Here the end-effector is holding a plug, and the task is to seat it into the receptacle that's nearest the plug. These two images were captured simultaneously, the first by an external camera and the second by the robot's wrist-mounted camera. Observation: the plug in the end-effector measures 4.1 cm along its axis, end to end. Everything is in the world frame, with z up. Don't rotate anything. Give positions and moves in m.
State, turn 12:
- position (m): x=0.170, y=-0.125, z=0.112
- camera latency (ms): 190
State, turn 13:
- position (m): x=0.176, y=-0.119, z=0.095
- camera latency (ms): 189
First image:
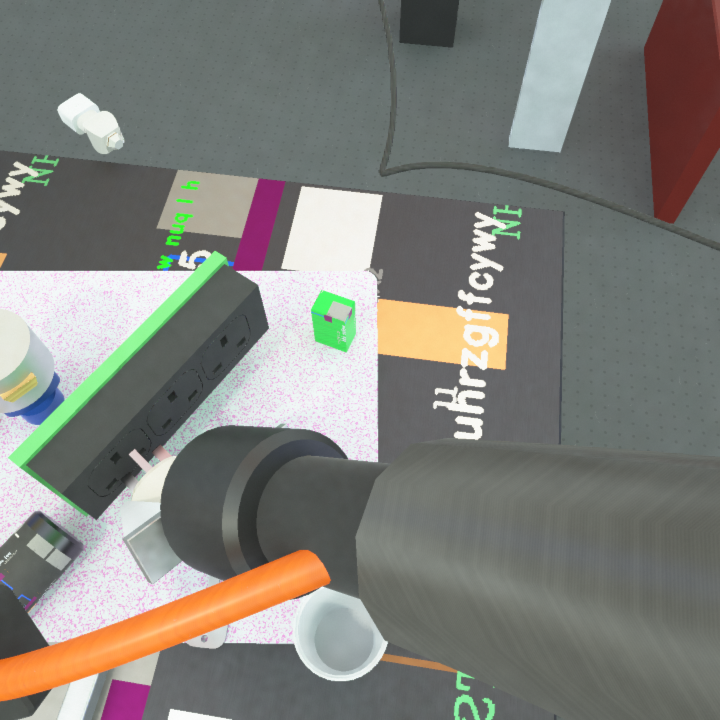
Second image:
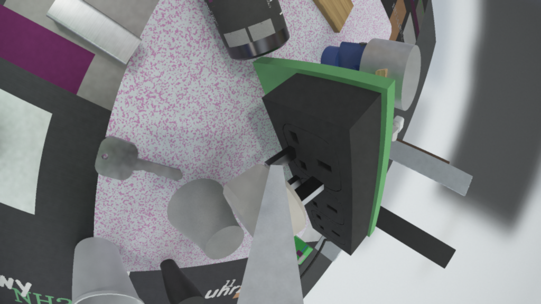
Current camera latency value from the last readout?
189 ms

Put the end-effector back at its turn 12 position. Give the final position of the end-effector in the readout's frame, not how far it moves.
x=0.170, y=-0.125, z=0.112
